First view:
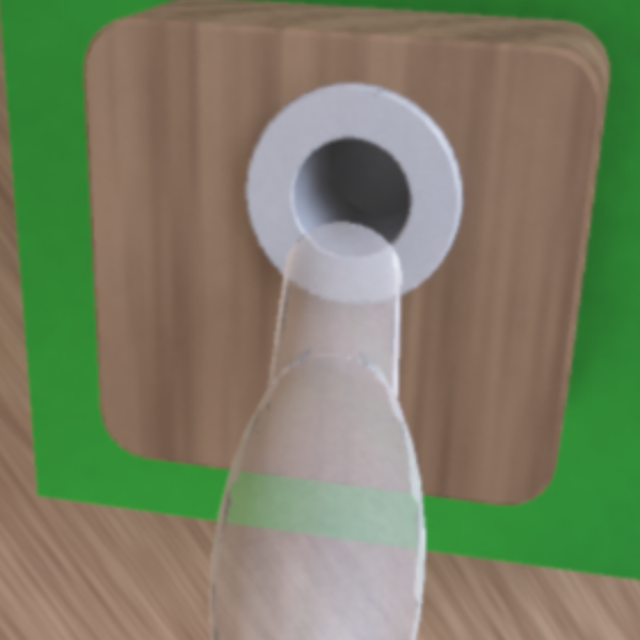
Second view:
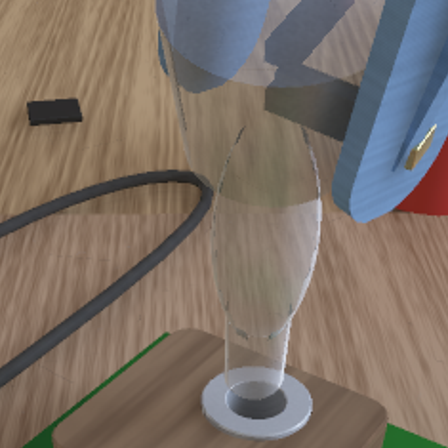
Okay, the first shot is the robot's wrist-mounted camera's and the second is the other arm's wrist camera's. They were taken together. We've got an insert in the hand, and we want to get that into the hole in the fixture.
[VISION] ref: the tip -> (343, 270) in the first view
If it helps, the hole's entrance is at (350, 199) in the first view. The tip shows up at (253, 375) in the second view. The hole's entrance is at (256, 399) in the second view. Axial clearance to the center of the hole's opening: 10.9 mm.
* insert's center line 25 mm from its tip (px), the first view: (330, 414)
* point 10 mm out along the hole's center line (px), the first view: (332, 221)
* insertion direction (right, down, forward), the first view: [0.22, -0.45, 0.86]
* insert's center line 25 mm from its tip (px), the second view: (259, 306)
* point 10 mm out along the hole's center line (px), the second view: (259, 364)
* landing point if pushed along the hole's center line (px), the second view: (250, 413)
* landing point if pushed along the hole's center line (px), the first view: (361, 244)

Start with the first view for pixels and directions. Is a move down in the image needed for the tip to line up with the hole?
no

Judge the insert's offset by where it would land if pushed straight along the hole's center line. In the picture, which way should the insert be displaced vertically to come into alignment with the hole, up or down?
Up

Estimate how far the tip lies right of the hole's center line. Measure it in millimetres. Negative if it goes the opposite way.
1.4

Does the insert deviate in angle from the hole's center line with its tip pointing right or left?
left

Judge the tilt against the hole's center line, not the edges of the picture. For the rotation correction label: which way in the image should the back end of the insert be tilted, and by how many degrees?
Left, 9°

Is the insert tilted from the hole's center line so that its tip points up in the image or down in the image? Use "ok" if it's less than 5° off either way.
up

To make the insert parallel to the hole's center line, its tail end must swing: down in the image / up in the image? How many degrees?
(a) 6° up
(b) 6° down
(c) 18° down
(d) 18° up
d

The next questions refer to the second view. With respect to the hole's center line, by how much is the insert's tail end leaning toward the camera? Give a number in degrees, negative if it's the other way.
20
